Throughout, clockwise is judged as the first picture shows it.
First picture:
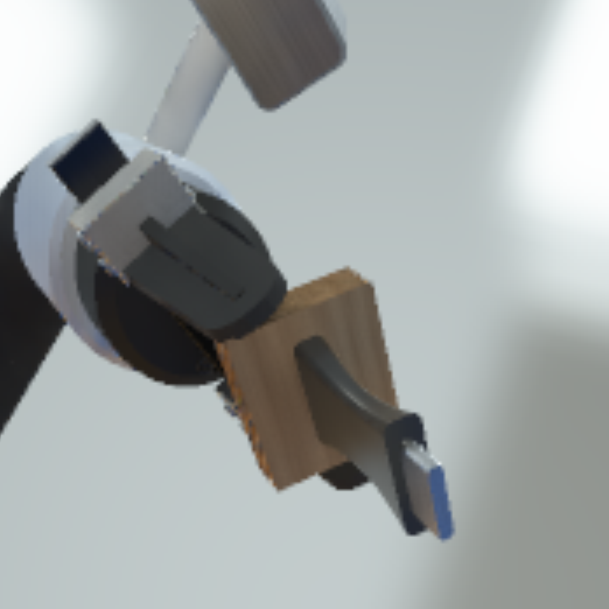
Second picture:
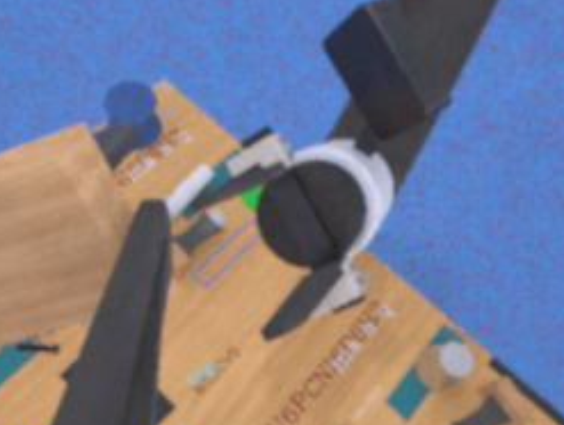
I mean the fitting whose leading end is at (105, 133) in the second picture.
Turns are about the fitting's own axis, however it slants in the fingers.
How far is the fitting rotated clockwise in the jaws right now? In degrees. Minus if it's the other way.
19
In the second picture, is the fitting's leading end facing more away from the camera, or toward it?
away
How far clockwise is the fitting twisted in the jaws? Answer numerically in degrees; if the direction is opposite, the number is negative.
19
